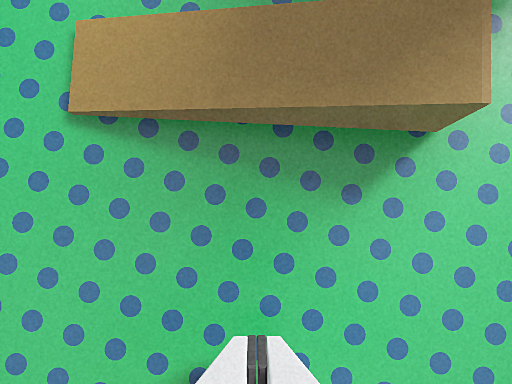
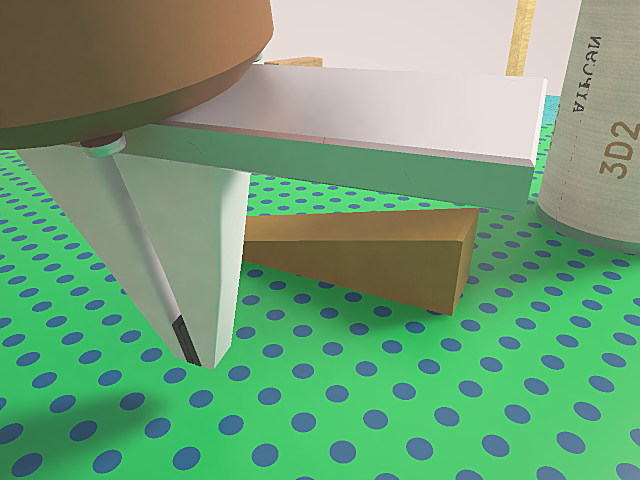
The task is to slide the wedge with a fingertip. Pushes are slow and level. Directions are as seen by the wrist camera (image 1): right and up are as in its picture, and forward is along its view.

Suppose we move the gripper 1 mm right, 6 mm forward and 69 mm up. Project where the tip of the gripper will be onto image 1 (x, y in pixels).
(259, 75)

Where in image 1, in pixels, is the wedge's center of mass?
(308, 67)

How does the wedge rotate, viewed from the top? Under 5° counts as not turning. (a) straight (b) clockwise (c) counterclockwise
b

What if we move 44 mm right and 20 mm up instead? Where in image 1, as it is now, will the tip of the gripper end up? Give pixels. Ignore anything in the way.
(437, 270)

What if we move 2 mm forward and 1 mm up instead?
(256, 342)
